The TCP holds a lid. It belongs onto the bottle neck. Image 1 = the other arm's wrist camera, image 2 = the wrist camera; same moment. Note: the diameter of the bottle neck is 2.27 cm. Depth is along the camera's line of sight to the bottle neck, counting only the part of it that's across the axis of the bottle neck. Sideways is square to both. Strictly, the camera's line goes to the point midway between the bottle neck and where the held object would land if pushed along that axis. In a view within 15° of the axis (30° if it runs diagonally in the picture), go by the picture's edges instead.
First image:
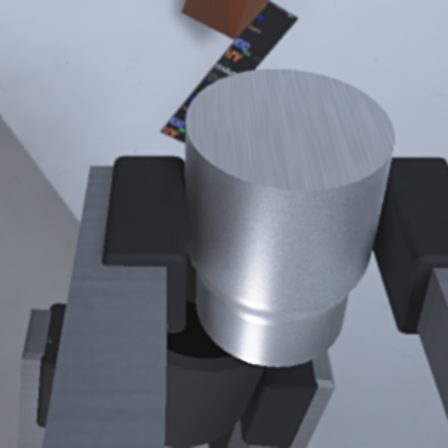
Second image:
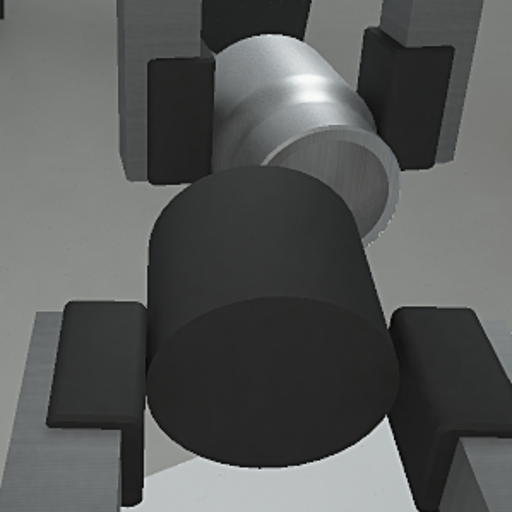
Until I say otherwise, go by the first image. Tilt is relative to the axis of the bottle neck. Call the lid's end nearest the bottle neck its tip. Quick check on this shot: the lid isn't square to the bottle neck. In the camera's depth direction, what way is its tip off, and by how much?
Toward the camera, 6.5°

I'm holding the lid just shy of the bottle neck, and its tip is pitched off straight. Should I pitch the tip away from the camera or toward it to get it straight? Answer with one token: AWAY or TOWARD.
AWAY

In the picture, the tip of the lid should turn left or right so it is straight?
left

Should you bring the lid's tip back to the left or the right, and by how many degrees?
The left, 9.3°

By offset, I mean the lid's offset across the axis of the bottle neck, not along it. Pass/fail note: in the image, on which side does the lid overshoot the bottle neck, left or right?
Left

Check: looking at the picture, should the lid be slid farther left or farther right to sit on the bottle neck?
Farther right

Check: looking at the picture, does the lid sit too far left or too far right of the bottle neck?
Too far left

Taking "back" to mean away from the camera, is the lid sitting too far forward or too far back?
too far back
